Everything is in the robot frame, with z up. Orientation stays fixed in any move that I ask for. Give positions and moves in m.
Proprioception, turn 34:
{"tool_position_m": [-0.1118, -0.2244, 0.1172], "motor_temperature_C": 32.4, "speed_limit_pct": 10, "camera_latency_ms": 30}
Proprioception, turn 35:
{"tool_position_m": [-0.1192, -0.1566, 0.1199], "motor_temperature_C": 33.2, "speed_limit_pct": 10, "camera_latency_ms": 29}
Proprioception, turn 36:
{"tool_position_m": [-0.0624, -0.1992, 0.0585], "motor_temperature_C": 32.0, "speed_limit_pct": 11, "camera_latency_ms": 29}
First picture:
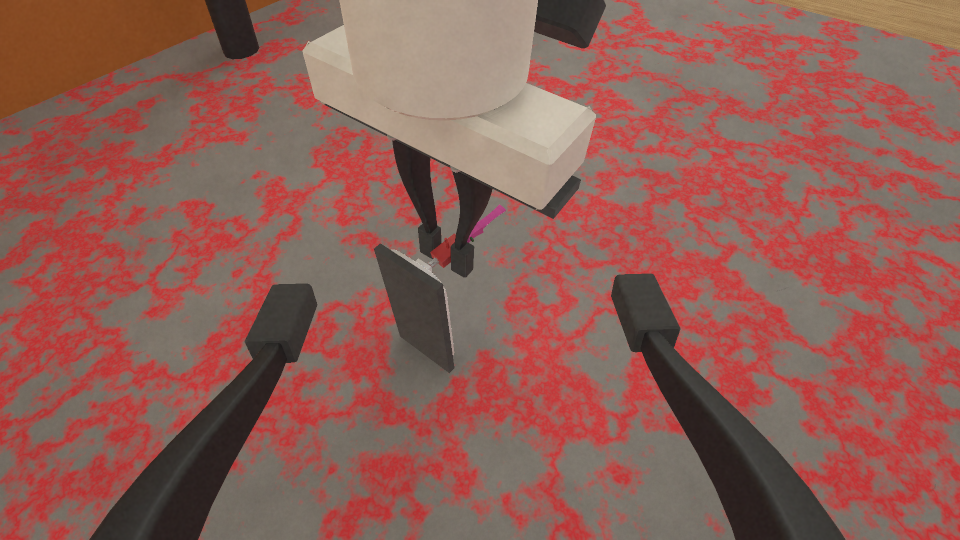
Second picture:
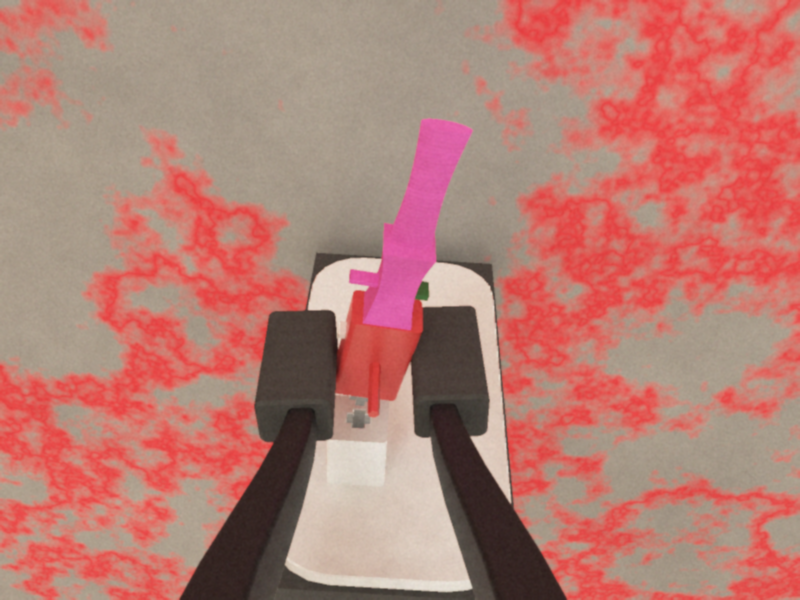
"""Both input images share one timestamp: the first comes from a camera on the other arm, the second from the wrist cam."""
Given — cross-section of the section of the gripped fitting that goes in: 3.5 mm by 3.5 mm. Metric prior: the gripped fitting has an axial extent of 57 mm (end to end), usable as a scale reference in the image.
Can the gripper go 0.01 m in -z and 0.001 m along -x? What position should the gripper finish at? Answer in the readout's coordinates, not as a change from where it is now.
[-0.0634, -0.1992, 0.0485]
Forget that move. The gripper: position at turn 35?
[-0.1192, -0.1566, 0.1199]
